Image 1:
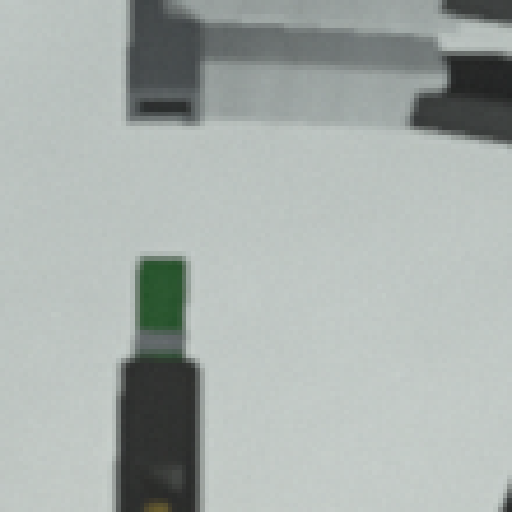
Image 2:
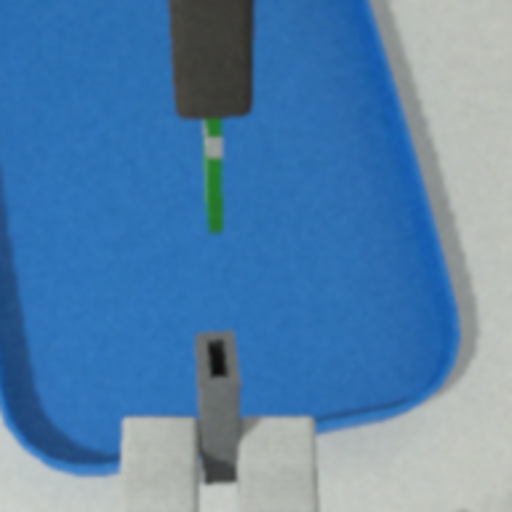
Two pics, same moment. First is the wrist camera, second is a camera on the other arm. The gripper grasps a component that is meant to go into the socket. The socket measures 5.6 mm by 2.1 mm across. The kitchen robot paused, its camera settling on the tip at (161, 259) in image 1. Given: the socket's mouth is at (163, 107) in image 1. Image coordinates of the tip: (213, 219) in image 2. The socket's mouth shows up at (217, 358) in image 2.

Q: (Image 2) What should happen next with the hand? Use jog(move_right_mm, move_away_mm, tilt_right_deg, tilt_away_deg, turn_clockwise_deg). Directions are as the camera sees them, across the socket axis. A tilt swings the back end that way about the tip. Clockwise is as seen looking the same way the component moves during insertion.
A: jog(0.1, 0.1, 0, 0, 0)
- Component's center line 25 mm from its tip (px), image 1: (158, 461)
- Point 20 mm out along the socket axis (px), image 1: (161, 235)
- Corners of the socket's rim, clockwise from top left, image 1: (137, 99), (190, 100), (190, 115), (137, 114)
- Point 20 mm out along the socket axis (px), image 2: (215, 240)
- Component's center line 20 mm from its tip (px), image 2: (211, 54)
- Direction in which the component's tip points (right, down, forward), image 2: [0.01, 0.52, 0.85]
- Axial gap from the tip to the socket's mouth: 23 mm
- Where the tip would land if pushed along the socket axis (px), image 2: (216, 359)
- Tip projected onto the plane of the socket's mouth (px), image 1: (164, 108)
